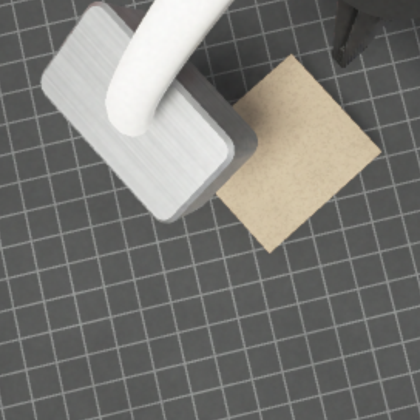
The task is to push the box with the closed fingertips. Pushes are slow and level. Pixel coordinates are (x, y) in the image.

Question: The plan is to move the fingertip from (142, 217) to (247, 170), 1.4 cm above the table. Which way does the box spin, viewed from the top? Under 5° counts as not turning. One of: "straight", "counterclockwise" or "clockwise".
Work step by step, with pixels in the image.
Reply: In the image, it goes mostly right.
The center of mass is at (280, 156).
The push's line passes through the center of mass.
Pushing right, through the center of mass, slides it with almost no turn.
Answer: straight
